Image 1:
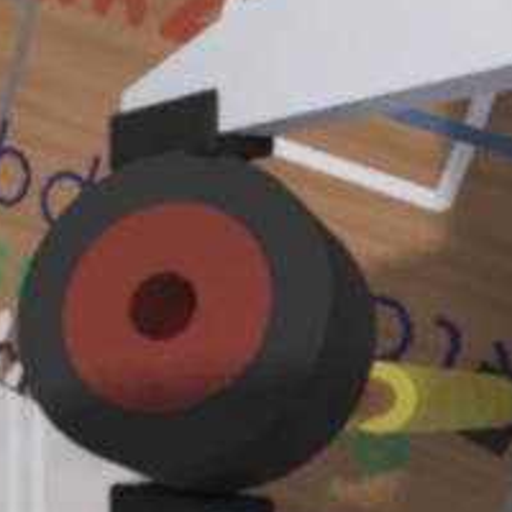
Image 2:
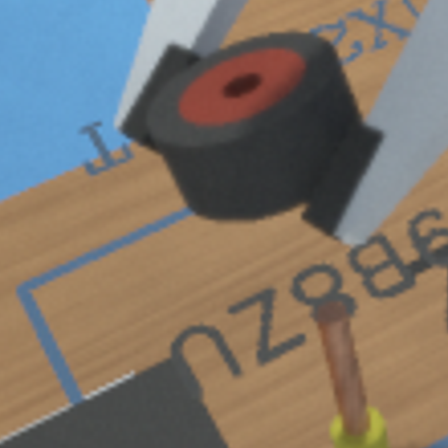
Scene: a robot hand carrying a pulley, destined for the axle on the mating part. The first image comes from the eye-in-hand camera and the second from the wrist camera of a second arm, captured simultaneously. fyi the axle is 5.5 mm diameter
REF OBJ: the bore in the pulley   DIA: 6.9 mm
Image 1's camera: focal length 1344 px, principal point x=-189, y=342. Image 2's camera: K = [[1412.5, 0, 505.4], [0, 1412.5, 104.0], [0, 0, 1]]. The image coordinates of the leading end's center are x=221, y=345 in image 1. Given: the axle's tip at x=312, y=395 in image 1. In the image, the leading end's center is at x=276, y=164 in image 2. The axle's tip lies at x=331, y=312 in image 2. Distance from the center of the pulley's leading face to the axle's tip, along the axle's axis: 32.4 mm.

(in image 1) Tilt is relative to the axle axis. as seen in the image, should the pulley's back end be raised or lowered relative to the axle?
it should be lowered.

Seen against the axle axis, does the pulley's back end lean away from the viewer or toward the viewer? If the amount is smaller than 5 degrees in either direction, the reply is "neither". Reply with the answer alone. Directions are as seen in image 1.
neither
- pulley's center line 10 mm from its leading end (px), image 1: x=184, y=320
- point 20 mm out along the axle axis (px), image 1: x=259, y=393
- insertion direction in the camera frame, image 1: [0.60, 0.04, 0.80]
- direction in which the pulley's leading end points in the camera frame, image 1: [0.60, 0.25, 0.76]
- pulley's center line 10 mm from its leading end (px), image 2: x=254, y=114
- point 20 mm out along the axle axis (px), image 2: x=311, y=229
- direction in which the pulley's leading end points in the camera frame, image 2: [0.26, 0.81, 0.52]
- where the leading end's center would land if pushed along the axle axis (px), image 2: x=310, y=302
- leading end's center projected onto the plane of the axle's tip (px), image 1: x=313, y=355
